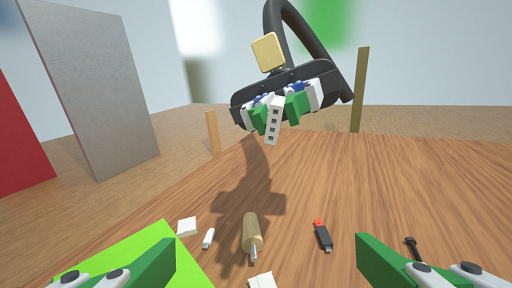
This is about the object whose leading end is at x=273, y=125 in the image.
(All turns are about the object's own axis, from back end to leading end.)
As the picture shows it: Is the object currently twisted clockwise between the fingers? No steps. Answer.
yes
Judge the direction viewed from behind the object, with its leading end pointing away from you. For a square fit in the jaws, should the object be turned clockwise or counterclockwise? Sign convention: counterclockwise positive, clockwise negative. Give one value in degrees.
-29.0
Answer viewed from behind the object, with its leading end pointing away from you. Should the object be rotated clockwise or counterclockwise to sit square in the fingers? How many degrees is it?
clockwise, 29.0°
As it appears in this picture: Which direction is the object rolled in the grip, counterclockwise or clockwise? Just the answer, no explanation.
clockwise
